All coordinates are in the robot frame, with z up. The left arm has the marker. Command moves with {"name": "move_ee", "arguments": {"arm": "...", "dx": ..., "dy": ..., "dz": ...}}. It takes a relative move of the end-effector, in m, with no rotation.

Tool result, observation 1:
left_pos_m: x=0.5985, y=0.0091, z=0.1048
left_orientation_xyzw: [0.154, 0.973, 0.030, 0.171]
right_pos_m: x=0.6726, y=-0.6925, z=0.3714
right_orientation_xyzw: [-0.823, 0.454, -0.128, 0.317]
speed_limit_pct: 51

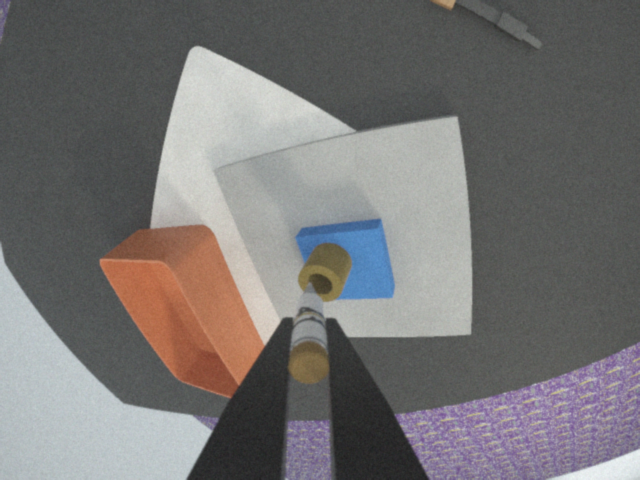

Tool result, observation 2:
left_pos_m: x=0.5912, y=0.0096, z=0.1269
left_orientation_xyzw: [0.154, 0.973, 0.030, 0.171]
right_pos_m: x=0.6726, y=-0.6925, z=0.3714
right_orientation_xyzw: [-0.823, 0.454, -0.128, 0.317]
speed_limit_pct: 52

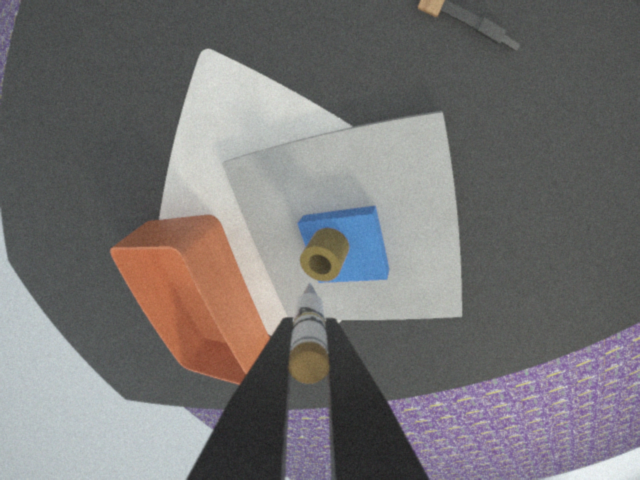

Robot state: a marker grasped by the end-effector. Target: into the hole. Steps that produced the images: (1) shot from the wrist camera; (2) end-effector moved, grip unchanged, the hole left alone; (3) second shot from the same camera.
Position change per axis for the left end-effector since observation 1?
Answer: x=-0.0073, y=0.0005, z=0.0221

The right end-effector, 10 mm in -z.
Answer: {"name": "move_ee", "arguments": {"arm": "right", "dx": 0.0000, "dy": 0.0000, "dz": -0.0100}}

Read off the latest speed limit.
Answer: 52%
